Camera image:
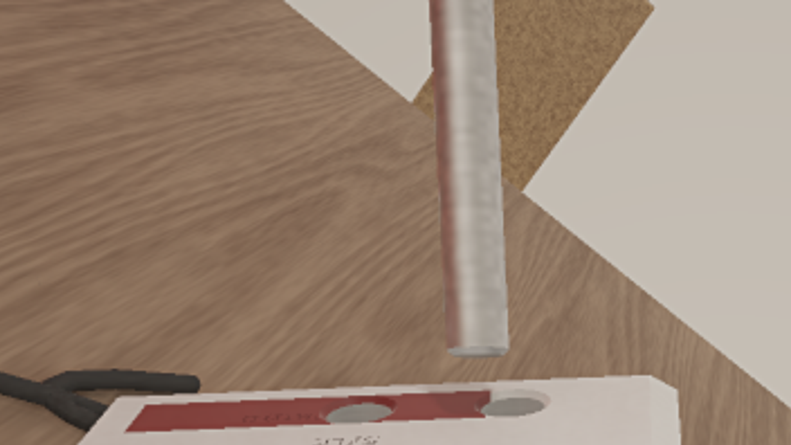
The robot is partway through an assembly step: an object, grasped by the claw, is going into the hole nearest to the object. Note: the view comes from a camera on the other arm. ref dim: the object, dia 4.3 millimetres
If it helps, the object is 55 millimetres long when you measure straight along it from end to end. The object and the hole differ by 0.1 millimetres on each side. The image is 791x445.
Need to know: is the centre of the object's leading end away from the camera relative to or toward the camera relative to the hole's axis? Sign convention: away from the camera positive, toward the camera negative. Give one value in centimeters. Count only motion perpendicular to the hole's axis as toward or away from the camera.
0.04
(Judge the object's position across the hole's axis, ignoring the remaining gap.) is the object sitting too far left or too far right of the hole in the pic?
too far left
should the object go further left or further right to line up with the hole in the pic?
further right
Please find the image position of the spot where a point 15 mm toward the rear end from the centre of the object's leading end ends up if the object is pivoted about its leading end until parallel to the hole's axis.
(451,129)
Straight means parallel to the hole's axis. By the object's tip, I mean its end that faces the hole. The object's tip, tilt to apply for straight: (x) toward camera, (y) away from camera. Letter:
y
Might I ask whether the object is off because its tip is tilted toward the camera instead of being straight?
Yes
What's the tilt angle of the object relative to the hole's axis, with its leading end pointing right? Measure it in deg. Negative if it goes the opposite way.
-4
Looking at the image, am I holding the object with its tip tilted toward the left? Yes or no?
Yes
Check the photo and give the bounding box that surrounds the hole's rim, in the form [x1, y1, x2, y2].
[480, 391, 544, 414]
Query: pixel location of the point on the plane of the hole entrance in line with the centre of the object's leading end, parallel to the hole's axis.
(483,403)
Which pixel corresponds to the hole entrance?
(512,402)
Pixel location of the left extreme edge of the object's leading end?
(453,356)
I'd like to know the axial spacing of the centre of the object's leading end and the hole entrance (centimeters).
0.35
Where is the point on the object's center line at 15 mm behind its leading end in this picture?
(467,131)
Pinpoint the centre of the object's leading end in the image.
(478,355)
